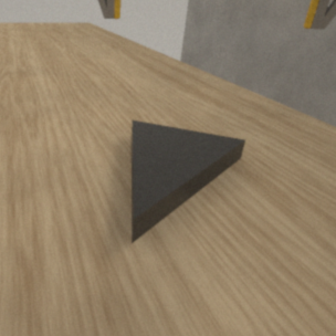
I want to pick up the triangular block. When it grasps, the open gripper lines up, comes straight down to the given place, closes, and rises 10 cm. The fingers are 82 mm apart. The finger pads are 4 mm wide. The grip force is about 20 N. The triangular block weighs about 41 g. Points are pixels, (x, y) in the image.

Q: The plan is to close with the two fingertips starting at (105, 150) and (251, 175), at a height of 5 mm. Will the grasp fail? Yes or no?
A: No
